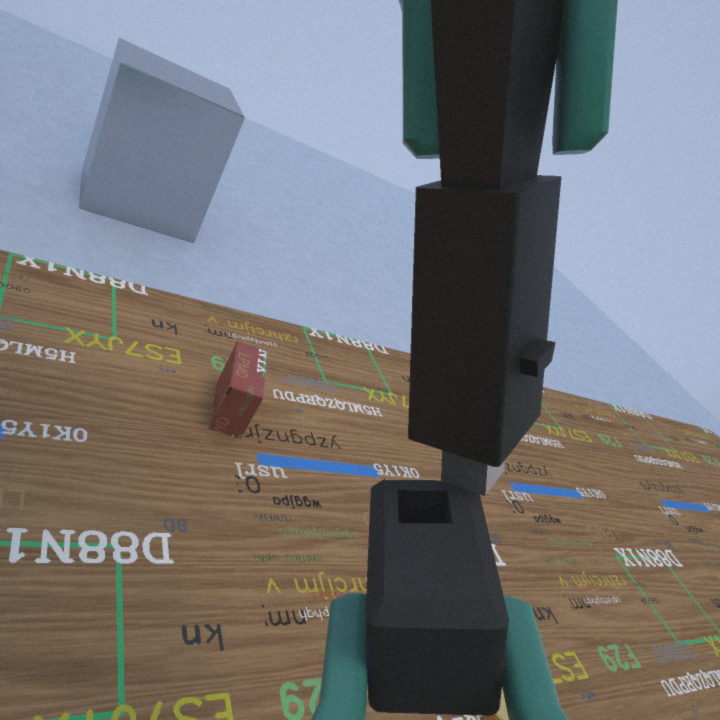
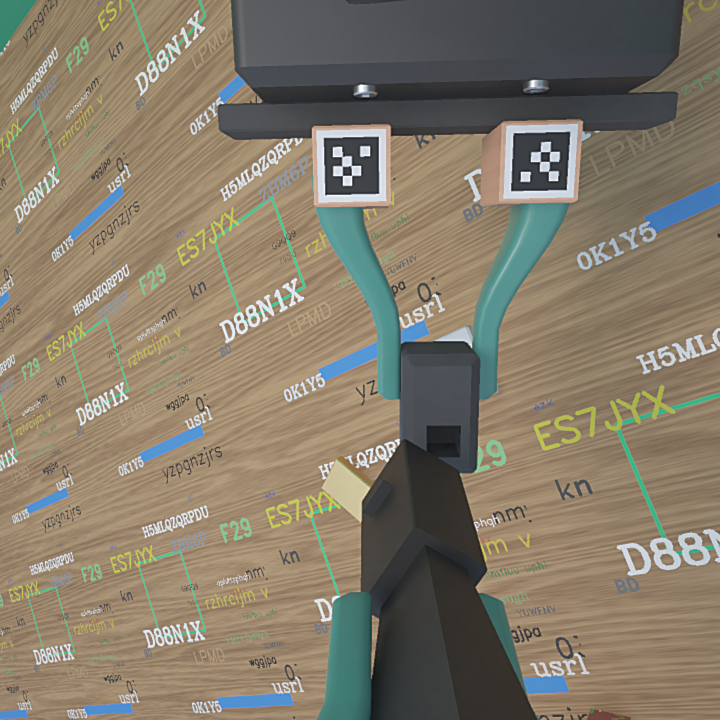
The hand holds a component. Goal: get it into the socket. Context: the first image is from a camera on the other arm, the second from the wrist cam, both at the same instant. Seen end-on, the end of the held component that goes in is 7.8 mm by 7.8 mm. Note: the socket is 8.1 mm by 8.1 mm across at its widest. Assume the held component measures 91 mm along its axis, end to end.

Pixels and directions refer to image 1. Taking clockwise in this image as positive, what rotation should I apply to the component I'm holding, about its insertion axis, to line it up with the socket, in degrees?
-32°

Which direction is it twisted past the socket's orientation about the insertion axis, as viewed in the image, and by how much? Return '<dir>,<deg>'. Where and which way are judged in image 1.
clockwise,32

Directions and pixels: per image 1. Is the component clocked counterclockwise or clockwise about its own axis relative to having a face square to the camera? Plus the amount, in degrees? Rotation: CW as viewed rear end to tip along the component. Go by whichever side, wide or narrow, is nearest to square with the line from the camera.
clockwise, 22 deg

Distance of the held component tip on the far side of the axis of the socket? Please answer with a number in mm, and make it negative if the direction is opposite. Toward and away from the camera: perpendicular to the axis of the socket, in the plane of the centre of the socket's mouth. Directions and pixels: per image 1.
8.1

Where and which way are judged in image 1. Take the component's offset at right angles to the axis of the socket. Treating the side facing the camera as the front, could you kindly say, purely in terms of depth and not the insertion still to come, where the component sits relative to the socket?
Behind it

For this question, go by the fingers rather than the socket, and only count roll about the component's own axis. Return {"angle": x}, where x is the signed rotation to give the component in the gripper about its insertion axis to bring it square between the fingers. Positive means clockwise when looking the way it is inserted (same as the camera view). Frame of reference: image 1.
{"angle": -32}

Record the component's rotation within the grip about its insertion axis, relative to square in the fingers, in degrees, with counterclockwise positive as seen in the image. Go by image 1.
-32°
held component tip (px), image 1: [472, 477]
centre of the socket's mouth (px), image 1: [424, 506]
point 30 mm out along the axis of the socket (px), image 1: [427, 327]
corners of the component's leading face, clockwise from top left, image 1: [461, 458], [504, 472], [485, 497], [440, 481]
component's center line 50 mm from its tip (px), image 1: [491, 162]
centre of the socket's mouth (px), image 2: [443, 441]
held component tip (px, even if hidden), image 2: [407, 470]
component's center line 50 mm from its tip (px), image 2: [424, 597]
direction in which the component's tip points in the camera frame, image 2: [0.04, -0.21, 0.98]
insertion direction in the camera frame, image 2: [0.04, -0.21, 0.98]
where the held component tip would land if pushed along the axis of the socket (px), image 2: [407, 469]
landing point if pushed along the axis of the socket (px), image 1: [472, 479]
